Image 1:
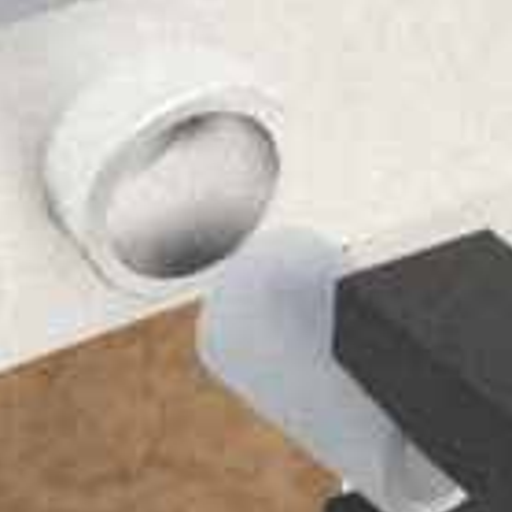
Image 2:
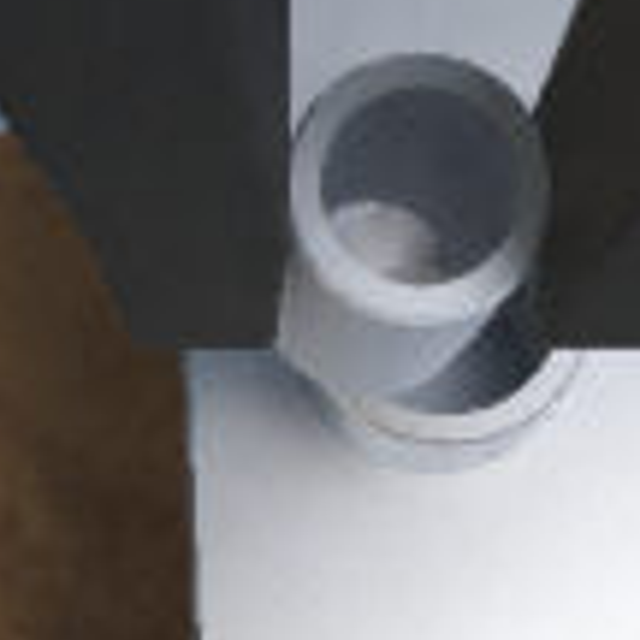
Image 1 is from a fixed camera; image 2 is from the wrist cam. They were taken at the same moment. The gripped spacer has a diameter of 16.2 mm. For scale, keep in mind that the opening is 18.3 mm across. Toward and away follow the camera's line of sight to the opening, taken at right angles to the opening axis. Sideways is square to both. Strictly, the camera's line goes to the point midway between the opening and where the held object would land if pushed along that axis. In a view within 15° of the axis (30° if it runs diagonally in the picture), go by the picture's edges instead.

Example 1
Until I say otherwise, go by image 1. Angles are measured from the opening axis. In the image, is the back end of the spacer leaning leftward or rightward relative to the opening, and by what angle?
Rightward, 7.7°
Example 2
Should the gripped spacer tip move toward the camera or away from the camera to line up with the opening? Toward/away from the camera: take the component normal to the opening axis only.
toward
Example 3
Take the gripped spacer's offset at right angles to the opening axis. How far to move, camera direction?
7 mm toward the camera.
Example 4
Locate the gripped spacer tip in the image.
[265, 303]
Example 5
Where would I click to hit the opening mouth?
[194, 195]
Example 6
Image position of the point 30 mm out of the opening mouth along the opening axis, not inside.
[363, 379]
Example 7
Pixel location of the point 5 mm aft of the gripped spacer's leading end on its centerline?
[299, 329]
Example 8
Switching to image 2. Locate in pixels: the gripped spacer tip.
[369, 284]
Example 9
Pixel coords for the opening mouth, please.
[444, 301]
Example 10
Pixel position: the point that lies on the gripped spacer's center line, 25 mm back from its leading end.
[418, 189]
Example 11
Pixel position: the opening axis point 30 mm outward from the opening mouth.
[511, 125]
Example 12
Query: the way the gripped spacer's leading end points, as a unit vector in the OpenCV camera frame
[-0.02, 0.02, 1.00]
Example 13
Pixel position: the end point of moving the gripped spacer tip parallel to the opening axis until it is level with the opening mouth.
[356, 329]
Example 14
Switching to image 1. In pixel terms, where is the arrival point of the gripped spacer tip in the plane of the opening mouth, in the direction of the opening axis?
[214, 247]
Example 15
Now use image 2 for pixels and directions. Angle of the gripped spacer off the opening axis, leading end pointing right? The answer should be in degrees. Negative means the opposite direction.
-3.6
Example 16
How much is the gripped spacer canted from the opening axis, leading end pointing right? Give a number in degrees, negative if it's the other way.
-3.6
